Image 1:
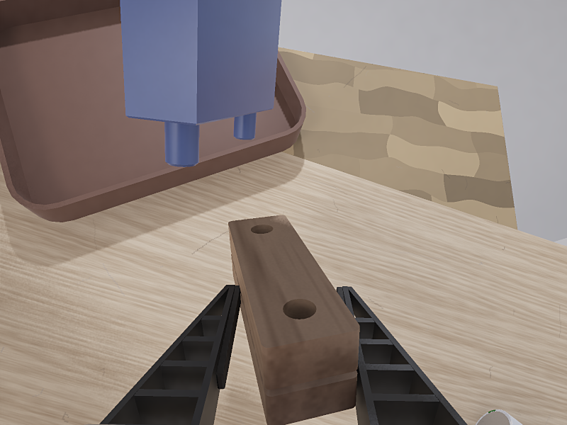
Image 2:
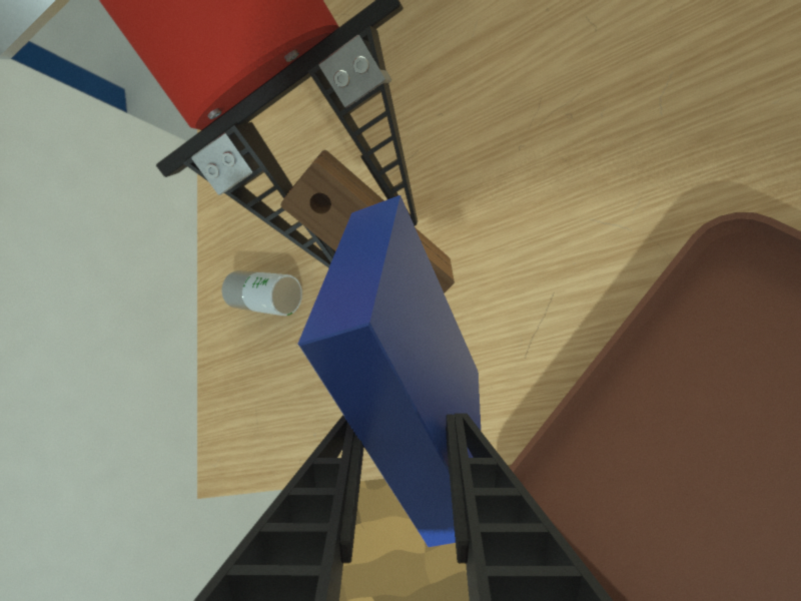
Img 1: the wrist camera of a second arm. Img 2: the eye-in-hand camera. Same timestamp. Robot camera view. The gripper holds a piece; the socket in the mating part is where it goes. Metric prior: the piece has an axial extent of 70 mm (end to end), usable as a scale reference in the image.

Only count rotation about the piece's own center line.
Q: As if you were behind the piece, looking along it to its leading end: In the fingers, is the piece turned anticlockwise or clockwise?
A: Anticlockwise
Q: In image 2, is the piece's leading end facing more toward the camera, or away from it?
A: Away
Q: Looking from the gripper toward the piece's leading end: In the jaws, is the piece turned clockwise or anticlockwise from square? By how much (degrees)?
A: Anticlockwise, 22.3°
